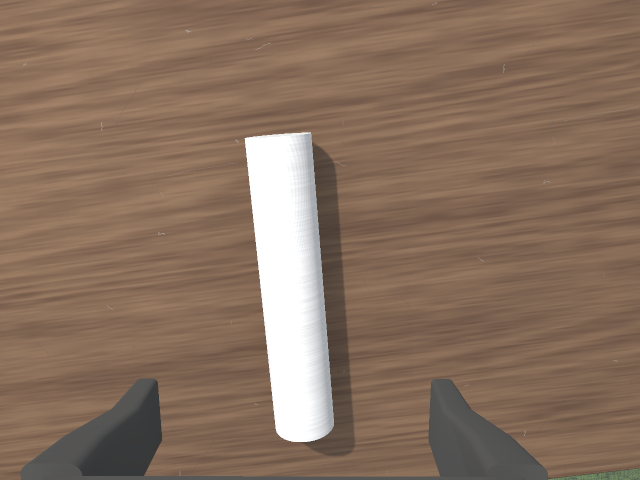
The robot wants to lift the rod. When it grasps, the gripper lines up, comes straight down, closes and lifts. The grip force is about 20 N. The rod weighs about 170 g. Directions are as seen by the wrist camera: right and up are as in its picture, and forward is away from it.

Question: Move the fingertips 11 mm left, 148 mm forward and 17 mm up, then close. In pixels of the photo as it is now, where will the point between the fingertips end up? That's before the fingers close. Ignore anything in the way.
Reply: (287, 306)

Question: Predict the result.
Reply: It's held firmly, and lifts cleanly.

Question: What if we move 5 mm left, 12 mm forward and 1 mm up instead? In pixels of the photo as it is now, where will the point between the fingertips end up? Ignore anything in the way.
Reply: (282, 397)

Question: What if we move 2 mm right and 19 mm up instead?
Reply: (300, 354)

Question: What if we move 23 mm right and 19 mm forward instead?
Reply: (360, 395)

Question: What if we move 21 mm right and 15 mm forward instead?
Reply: (354, 398)
